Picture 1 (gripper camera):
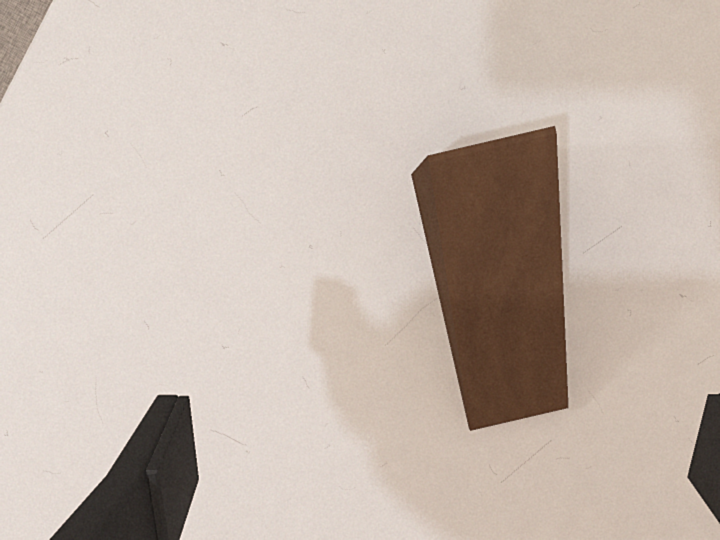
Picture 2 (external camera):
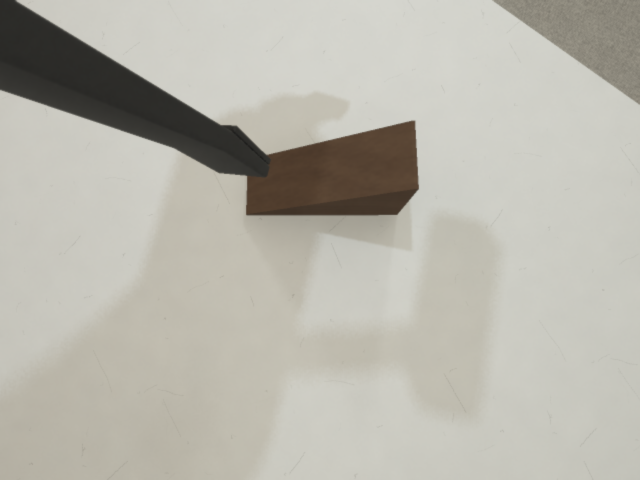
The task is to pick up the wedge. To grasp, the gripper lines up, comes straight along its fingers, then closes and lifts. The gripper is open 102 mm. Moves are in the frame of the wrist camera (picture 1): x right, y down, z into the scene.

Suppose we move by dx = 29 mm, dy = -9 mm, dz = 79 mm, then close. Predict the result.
It's held firmly, and lifts cleanly.

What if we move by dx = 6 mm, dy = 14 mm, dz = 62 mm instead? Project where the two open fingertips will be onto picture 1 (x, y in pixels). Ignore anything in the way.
[266, 432] and [607, 431]

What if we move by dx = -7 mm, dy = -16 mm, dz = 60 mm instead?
[222, 332] and [566, 331]
